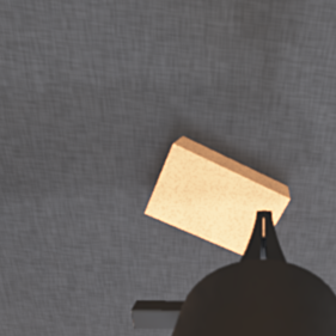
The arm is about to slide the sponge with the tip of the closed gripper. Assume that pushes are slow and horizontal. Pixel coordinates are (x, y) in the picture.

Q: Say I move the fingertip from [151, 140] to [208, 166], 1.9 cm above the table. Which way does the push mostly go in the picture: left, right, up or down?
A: right

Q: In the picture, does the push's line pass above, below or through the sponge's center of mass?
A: Above it

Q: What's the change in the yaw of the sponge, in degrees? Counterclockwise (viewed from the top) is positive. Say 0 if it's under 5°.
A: -15
